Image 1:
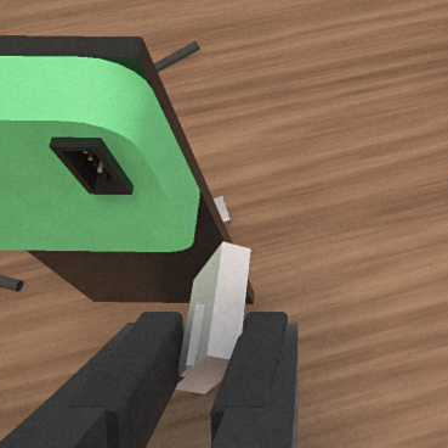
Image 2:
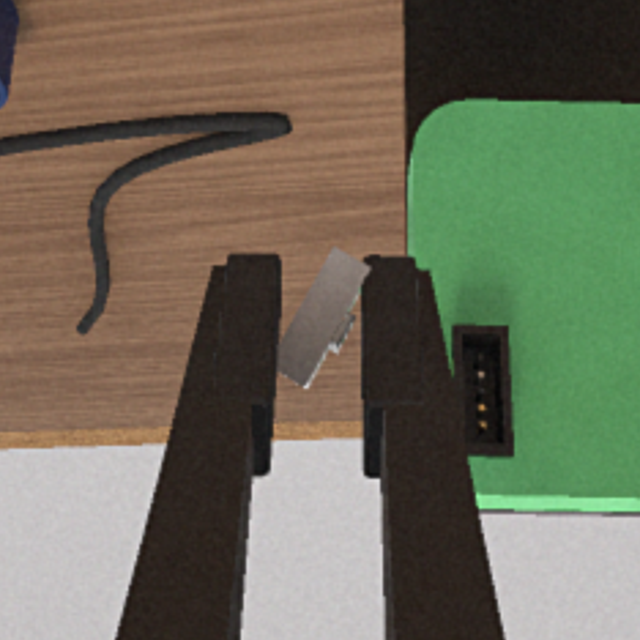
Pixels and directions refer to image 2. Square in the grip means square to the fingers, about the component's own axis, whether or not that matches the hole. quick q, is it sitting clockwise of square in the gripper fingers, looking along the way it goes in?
yes
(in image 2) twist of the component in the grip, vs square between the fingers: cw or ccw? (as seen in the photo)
cw
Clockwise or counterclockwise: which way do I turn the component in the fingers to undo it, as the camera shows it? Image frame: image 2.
counterclockwise
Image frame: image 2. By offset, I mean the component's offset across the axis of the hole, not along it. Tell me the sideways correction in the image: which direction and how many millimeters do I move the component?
Right, 24.5 mm
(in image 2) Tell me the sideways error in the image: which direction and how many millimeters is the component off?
Left, 24.5 mm
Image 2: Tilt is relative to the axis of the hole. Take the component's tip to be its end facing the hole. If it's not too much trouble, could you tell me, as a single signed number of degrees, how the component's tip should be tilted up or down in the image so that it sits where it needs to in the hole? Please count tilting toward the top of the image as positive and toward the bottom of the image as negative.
-10.0°
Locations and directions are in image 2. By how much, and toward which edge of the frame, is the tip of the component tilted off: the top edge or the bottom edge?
10.0° toward the top edge
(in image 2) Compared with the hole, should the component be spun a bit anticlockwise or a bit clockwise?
anticlockwise
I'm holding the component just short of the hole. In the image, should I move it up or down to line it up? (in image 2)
down
